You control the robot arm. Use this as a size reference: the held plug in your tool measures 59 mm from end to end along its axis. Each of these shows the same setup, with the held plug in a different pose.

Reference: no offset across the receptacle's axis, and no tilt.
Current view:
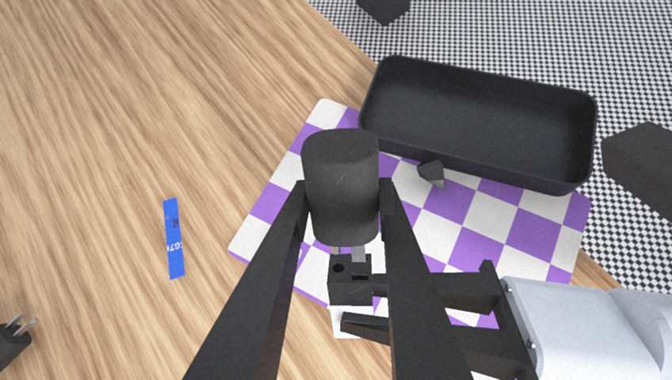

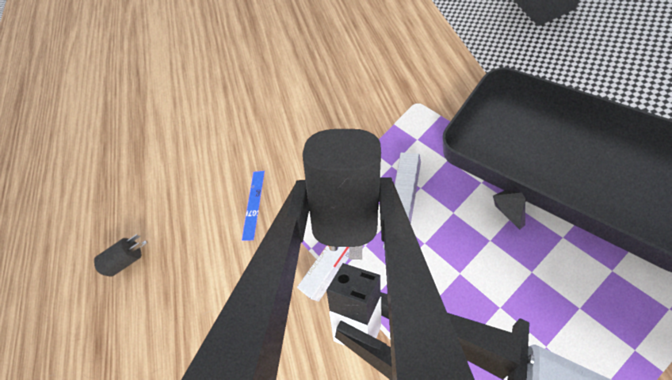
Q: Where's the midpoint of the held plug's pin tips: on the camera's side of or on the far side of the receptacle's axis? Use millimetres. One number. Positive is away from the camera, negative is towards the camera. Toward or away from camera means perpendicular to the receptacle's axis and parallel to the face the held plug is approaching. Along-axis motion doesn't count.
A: +3.9
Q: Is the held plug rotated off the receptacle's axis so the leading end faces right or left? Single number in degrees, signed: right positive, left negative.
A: -2.0
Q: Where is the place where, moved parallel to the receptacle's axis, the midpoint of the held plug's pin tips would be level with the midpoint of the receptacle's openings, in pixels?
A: (348, 276)
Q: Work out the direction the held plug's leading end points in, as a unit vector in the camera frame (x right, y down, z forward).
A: [0.04, 0.77, 0.64]
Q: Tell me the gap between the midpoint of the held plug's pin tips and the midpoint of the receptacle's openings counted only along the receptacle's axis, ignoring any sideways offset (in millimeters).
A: 20.6
